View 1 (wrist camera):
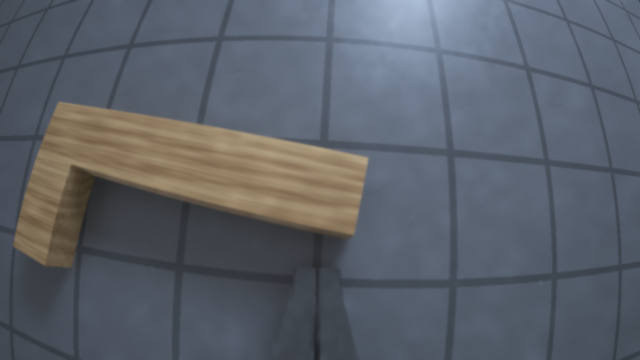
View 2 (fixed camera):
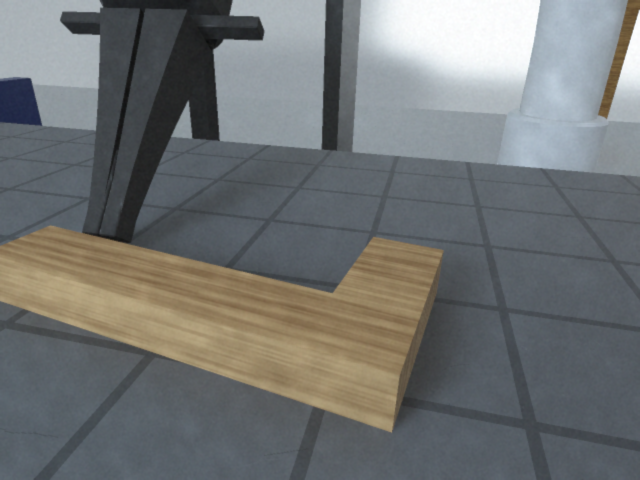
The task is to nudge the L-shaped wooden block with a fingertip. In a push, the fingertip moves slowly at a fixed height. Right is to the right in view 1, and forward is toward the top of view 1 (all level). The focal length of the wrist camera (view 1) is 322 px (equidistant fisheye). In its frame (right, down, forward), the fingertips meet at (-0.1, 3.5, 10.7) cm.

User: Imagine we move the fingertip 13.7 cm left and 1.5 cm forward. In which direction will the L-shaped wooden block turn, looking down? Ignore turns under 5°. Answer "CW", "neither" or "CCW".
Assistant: CW

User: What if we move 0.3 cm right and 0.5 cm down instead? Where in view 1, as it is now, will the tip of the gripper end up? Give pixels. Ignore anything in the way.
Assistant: (325, 280)
